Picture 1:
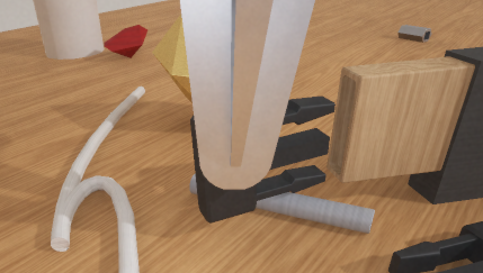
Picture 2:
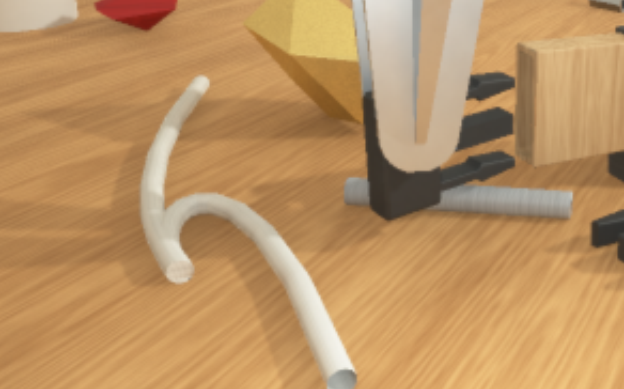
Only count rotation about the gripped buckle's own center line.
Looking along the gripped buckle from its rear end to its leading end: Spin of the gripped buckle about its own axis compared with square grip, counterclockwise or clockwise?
clockwise

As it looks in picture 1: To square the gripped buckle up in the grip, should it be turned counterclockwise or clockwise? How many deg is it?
counterclockwise, 4°

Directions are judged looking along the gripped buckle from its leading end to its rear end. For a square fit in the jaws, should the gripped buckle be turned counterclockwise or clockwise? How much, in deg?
clockwise, 4°
